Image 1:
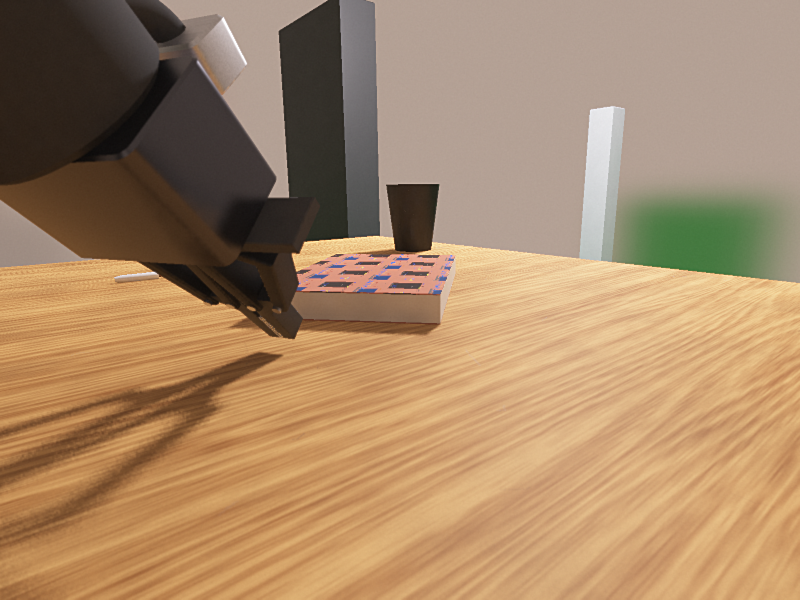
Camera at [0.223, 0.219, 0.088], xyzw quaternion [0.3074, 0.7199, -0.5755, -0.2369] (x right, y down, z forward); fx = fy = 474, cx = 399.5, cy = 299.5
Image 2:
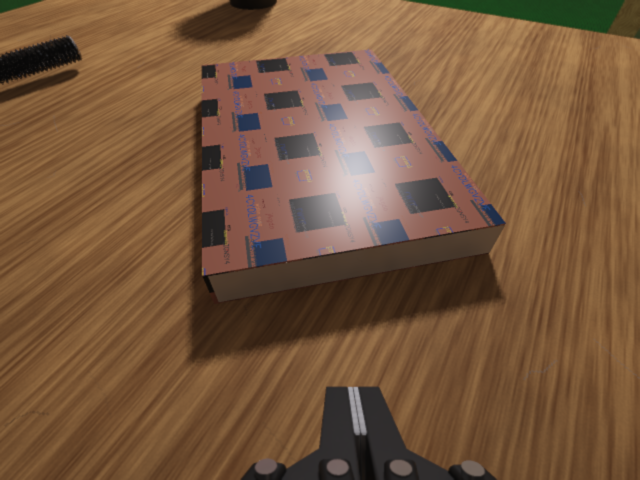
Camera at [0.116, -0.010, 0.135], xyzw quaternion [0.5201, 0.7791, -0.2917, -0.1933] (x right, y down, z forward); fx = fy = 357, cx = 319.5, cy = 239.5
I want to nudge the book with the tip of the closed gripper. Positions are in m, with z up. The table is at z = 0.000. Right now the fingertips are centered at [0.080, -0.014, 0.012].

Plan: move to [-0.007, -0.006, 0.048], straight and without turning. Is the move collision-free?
Yes.

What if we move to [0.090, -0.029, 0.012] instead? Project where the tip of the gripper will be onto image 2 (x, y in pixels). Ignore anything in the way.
[299, 420]
